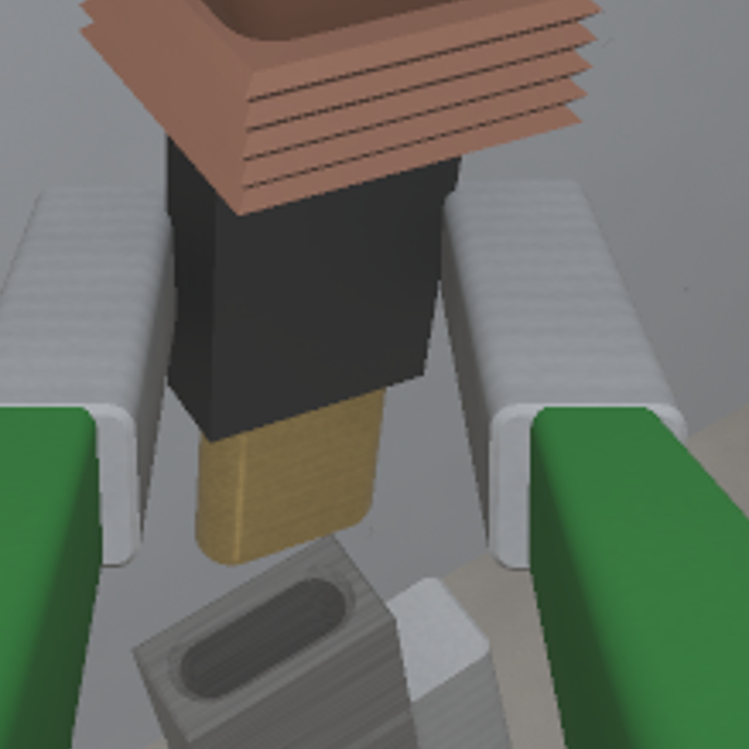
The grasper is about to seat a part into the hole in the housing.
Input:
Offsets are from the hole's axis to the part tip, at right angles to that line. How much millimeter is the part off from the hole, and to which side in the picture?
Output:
4 mm to the right

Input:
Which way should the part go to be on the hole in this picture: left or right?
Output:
left

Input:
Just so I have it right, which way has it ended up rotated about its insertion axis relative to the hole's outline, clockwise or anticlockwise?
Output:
Clockwise

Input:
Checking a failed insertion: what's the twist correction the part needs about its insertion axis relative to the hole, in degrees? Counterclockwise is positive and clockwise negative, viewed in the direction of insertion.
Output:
2°

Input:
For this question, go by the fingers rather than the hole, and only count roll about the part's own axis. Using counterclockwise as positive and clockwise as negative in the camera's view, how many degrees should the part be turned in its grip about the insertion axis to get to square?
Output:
-29°

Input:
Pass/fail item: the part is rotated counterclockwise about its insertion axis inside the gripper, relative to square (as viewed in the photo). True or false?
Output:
True

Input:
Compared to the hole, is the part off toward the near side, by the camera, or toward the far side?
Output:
Toward the far side, 1 mm.

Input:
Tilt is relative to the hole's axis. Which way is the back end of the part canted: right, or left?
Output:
It's canted right.

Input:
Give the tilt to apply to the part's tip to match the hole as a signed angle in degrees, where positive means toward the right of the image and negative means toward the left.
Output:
+13°

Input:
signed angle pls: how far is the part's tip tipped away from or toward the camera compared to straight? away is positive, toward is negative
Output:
-10°
